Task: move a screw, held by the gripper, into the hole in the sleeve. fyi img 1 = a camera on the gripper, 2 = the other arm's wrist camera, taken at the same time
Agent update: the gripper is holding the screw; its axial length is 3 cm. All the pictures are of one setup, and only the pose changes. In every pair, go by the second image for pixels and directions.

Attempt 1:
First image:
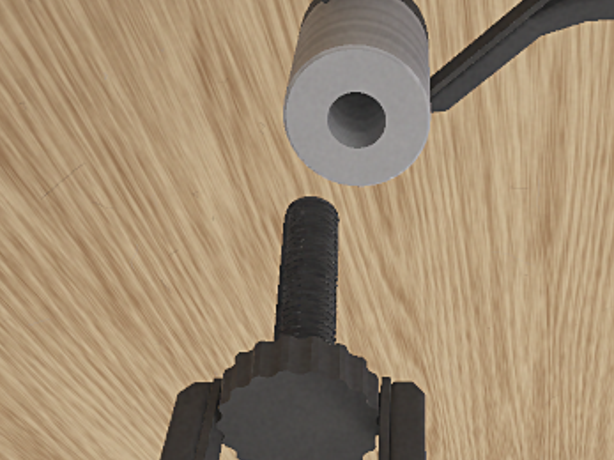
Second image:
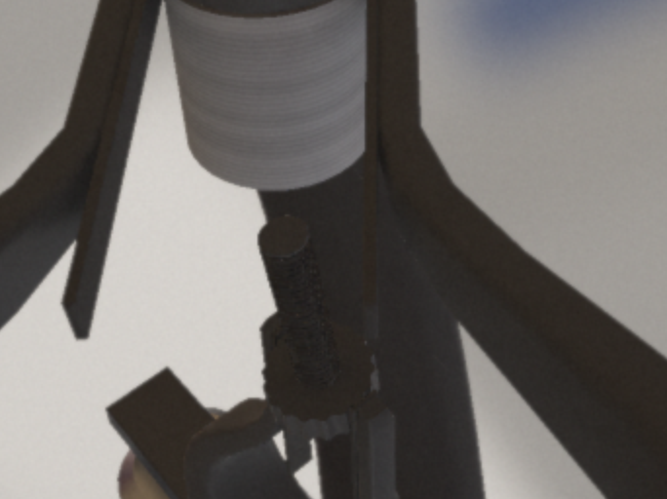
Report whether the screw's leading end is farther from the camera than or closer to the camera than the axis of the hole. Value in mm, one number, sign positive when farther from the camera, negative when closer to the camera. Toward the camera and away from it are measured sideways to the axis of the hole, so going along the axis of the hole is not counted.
+4

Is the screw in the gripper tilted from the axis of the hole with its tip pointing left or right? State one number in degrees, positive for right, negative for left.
-6

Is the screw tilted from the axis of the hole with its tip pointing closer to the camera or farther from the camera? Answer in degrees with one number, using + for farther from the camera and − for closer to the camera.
-2
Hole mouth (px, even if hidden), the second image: (280, 126)

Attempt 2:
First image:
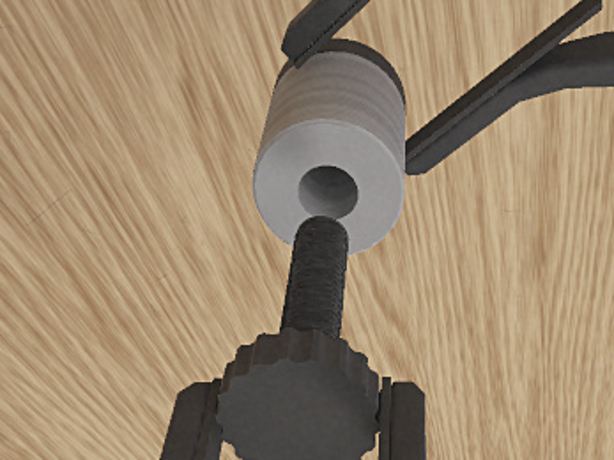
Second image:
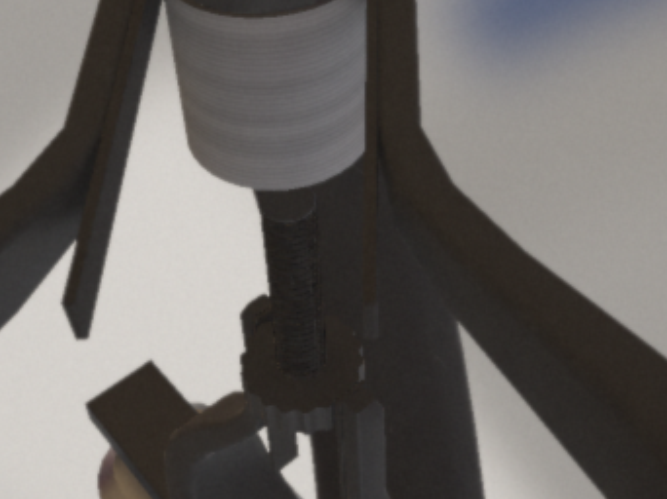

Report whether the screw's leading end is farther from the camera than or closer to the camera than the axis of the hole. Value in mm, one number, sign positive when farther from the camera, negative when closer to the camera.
0

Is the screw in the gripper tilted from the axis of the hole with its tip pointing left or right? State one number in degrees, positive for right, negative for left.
0

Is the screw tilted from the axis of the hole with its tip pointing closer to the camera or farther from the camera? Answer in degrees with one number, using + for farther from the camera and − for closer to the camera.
0
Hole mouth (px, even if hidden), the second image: (280, 126)
